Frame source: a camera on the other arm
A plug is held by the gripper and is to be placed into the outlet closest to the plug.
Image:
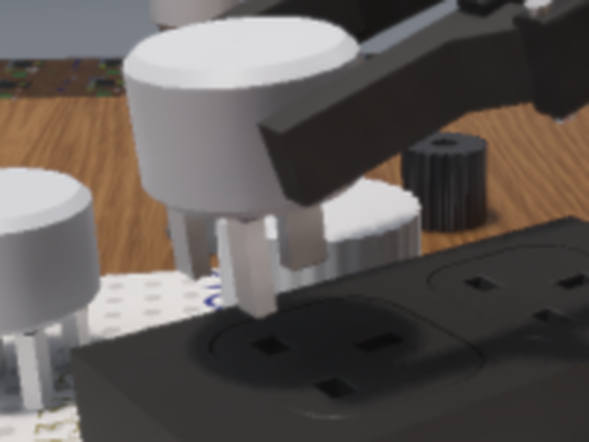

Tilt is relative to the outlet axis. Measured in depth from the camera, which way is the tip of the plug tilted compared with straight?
Away from the camera
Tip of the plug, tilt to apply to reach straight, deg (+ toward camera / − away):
2°
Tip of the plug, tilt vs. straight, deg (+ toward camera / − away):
-2°
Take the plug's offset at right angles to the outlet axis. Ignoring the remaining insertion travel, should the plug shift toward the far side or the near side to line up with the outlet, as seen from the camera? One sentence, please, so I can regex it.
It should shift toward the near side.
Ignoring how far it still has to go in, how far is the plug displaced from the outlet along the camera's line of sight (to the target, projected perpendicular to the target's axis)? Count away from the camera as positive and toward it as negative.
+4 mm
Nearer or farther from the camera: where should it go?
nearer
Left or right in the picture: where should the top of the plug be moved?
Right
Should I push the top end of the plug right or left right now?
Right
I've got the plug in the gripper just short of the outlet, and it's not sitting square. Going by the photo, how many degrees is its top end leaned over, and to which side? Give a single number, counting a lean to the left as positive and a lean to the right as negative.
4°
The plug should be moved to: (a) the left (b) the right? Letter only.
b
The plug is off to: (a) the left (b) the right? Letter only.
a
